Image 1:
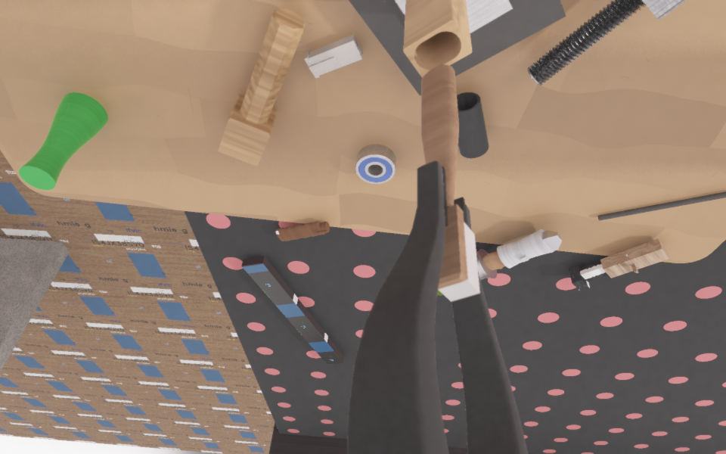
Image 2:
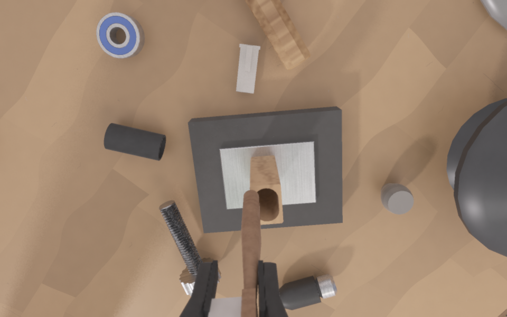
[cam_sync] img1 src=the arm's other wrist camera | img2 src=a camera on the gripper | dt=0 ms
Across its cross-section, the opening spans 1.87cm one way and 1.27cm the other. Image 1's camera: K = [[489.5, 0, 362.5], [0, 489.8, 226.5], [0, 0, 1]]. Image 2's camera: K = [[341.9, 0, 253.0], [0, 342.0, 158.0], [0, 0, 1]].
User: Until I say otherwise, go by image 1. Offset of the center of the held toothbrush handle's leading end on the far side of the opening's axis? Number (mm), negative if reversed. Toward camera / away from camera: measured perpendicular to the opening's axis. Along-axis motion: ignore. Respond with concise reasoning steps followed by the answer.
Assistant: Image 1: leading end at [437, 71], opening at [437, 51]
Image 2: leading end at [251, 199], opening at [266, 205]
Let g be the gap along the axis, d the offset away from image 1's camera, and s the offset to the right in image 1
s ≈ -0.2 mm
In image 1 it looks 7.7 mm out along the axis: 0.51 g + 0.86 d = 7.7
In image 2 it looks -3.5 mm out along the axis: 0.43 g - 0.43 d + 0.8 s = -3.5
Solving: g = 0.7 mm, d = 8.5 mm
So: 8.5
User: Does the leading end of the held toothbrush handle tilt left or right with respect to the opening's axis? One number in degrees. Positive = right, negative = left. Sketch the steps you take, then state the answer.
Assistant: Leading end at [437, 71]
50 mm back along its center line: [441, 156]
If it were straight, that would be at [440, 156]
The difference has a component of 0.3 px right
At about 3.05 px/mm, that's 0.3 / 3.05 = 0.1 mm
Its rear end leans asin(0.1 / 50) = 0° that way
So: 0
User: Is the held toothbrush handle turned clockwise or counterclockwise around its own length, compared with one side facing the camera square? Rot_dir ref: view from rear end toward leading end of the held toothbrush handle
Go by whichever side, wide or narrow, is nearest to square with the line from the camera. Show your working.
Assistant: Across its leading end, its midline runs from [428, 76] to [446, 66]
Square to the camera, that would run from [427, 72] to [448, 70]
So it's rolled about 28° counterclockwise
So: counterclockwise
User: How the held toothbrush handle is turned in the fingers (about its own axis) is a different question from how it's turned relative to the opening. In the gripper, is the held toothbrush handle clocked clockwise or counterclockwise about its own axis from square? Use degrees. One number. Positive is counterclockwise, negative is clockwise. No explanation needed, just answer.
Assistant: 5
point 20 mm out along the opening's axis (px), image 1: [438, 81]
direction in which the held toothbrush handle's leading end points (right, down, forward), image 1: [0.08, -0.77, 0.64]
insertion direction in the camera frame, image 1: [0.08, -0.77, 0.64]
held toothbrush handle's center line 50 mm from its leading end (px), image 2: [251, 255]
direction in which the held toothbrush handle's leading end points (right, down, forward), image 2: [0.00, -0.30, 0.95]
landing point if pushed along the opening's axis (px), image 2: [251, 198]
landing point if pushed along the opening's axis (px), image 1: [437, 70]
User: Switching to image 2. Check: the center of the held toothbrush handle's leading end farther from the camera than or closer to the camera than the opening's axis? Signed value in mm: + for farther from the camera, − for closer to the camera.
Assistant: -3.9
